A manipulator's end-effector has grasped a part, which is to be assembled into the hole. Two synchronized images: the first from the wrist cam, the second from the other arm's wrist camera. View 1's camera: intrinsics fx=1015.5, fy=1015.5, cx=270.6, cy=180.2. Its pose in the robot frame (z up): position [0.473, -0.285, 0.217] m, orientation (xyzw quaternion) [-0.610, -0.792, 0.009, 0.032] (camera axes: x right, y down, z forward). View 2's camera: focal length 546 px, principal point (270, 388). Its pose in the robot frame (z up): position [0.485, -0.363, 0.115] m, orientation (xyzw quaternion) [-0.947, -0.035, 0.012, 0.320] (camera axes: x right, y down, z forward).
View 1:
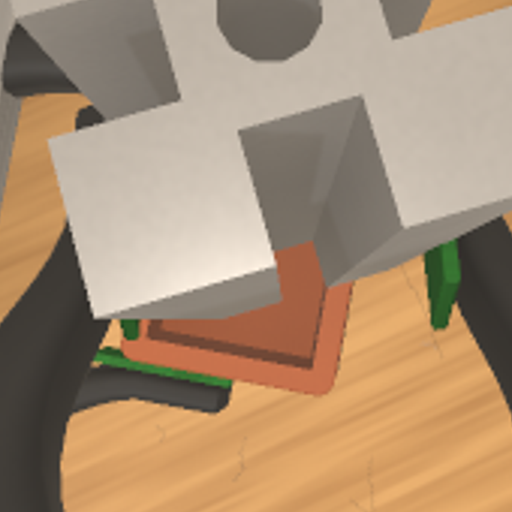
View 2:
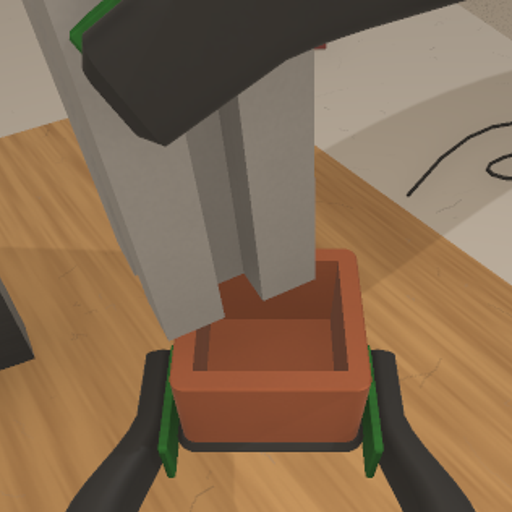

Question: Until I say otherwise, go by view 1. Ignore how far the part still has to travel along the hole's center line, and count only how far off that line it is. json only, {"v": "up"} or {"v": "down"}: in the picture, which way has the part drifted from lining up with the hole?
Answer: {"v": "up"}

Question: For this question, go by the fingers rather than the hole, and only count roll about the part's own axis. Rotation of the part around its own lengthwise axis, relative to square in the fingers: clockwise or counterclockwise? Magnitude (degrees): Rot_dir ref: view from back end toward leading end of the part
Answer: Counterclockwise, 14°

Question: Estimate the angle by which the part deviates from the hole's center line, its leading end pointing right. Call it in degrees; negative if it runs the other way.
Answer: -1

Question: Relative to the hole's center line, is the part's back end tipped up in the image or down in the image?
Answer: Up

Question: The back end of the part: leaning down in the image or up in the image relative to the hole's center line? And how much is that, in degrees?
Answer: Up, 4°

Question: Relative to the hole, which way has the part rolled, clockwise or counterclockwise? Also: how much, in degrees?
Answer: Counterclockwise, 27°

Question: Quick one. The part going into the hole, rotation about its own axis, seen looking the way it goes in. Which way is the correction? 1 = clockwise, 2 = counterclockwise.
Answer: 1
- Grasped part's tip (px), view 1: (279, 210)
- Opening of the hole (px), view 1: (244, 270)
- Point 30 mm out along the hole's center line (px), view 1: (233, 275)
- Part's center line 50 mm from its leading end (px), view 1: (277, 165)
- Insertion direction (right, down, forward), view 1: [0.03, 0.07, 1.00]
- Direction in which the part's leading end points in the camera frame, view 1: [0.01, 0.14, 0.99]
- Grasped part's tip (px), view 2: (212, 260)
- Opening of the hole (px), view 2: (270, 312)
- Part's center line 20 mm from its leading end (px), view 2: (192, 171)
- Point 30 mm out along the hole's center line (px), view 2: (270, 189)
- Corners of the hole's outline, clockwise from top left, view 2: (203, 260), (338, 260), (348, 371), (192, 371)
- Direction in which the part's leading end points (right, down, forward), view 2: [0.07, 0.55, 0.83]
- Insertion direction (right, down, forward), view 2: [0.00, 0.55, 0.83]
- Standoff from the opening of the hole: 10 mm
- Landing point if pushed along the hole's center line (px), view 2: (216, 296)
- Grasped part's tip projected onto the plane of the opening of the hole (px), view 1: (280, 212)
